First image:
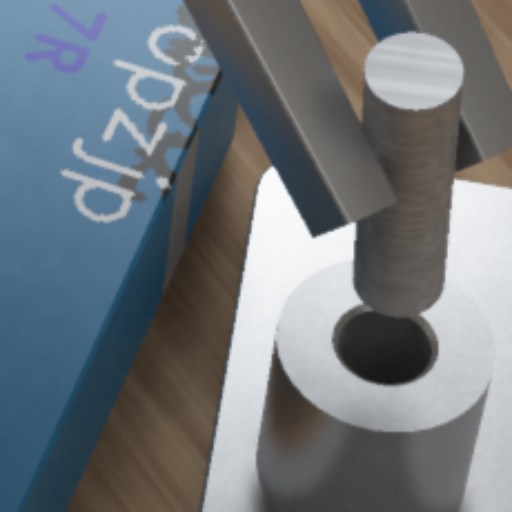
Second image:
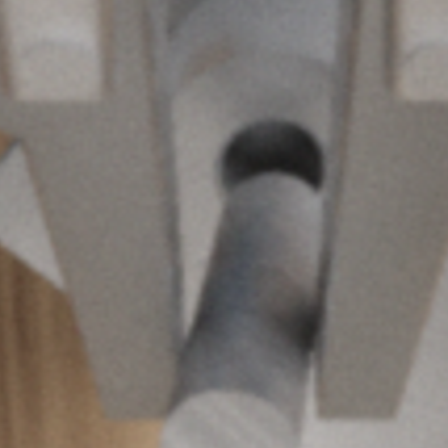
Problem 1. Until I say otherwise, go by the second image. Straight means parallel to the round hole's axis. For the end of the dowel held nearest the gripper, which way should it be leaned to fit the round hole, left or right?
right
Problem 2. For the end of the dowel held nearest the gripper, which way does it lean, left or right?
left
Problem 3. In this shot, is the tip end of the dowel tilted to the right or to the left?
It's tilted to the right.
